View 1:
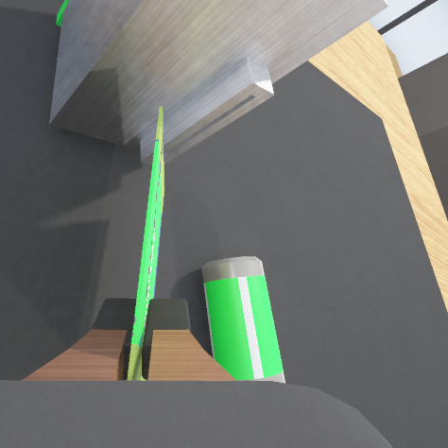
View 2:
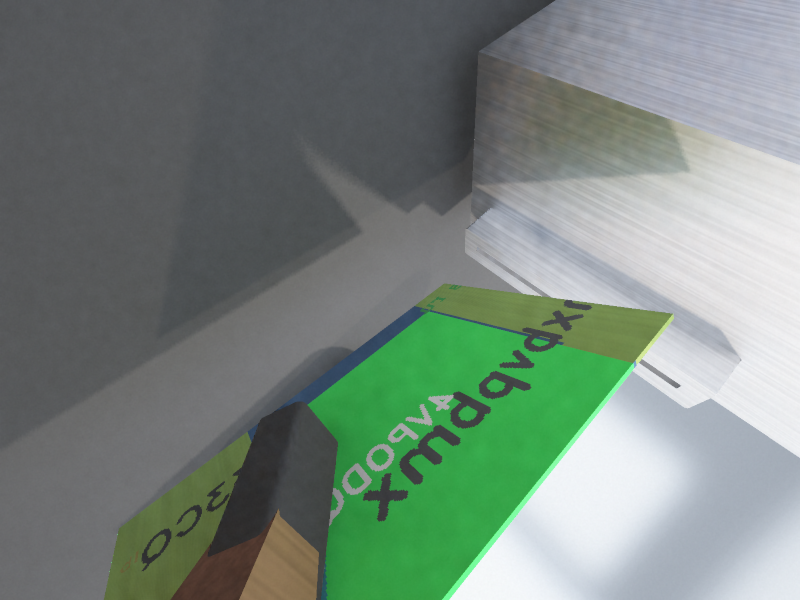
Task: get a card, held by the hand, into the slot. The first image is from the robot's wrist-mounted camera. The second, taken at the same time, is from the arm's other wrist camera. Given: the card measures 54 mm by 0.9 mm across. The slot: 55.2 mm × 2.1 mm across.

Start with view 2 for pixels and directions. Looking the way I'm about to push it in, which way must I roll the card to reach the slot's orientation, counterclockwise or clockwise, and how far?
Clockwise, 36°.
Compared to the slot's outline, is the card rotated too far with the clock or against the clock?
against
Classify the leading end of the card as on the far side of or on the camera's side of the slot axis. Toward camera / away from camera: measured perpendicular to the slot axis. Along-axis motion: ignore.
camera's side
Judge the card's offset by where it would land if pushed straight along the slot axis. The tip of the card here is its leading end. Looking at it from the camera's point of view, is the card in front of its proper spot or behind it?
front
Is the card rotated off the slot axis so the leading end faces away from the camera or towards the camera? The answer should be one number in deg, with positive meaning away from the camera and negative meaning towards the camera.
9
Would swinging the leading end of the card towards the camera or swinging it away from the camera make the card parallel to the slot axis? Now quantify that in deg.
9° towards
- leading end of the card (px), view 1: (162, 156)
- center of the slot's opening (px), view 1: (197, 133)
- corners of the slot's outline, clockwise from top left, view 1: (154, 160), (250, 95), (254, 97), (158, 161)
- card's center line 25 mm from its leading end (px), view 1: (155, 223)
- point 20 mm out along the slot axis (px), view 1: (201, 182)
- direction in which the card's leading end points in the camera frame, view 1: [0.07, -0.86, 0.51]
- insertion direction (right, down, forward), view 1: [-0.06, -0.90, 0.43]
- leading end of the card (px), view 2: (525, 295)
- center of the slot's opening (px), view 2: (563, 308)
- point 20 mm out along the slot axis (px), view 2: (509, 363)
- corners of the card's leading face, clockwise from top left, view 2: (448, 283), (663, 311), (663, 316), (449, 286)
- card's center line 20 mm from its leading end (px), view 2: (461, 351)
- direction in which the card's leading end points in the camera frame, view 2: [0.75, -0.54, 0.38]
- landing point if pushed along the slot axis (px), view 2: (556, 265)
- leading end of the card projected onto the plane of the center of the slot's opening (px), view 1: (161, 130)
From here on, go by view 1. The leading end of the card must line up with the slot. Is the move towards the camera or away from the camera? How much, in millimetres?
4.0 mm away
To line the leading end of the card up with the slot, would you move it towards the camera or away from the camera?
away
